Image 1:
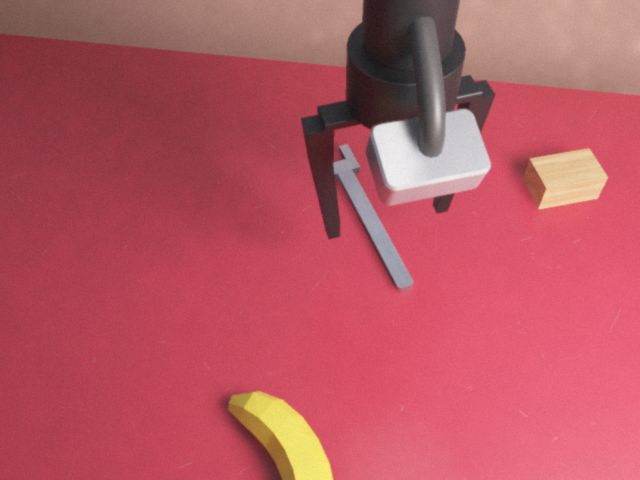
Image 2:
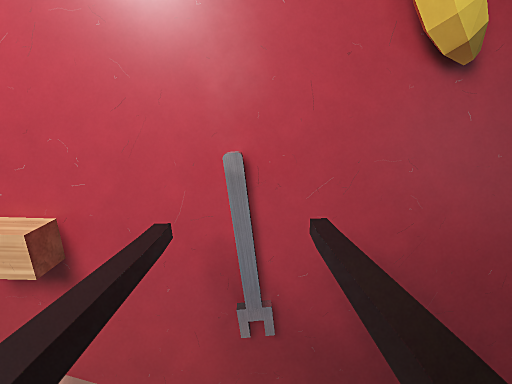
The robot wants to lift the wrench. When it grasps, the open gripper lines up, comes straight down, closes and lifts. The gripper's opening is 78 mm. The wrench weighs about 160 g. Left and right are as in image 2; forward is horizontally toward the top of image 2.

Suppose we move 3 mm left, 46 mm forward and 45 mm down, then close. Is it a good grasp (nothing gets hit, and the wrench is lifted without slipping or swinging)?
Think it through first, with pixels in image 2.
Open fingertips: [181, 139] and [295, 135]
Their height above the table: 5 mm
Way in: clear.
Between the pads: nothing. They close 5 mm to the side of it.
Answer: No
